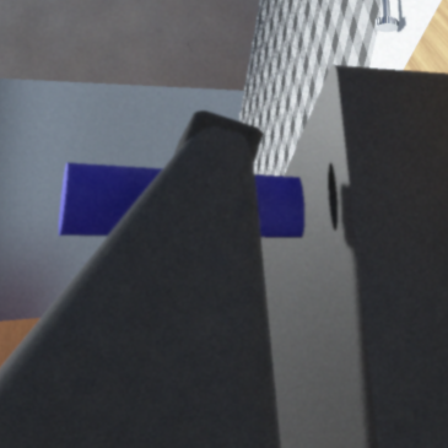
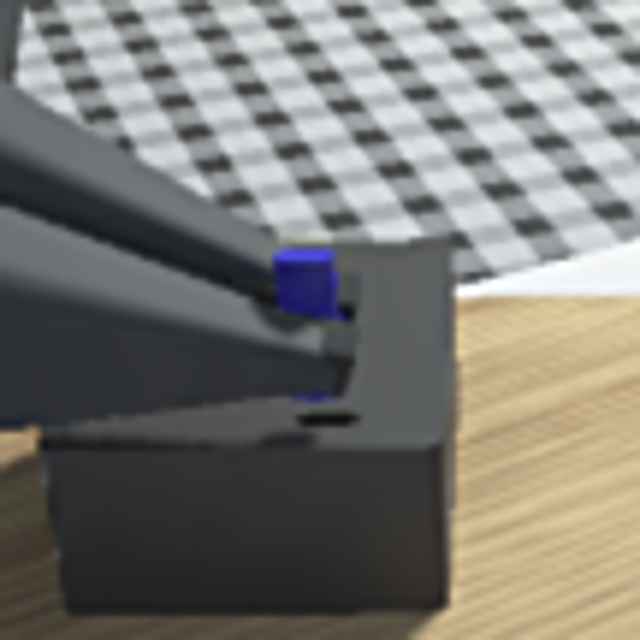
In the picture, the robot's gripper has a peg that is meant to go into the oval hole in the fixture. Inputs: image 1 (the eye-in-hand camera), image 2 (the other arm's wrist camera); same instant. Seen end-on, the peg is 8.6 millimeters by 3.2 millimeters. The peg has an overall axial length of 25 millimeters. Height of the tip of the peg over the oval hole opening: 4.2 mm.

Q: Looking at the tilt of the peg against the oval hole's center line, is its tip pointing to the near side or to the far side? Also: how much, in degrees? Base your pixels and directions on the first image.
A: 7° to the far side
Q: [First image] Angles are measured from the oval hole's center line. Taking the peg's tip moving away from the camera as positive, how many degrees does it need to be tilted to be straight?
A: -7°
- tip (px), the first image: (300, 206)
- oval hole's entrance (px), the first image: (332, 196)
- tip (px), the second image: (316, 394)
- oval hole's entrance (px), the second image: (327, 419)
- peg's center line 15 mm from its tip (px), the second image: (308, 313)
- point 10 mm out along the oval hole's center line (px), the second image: (323, 360)
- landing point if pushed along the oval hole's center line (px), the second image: (317, 419)
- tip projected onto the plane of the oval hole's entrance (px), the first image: (333, 205)
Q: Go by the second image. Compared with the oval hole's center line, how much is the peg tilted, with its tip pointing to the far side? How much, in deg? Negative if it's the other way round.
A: 8
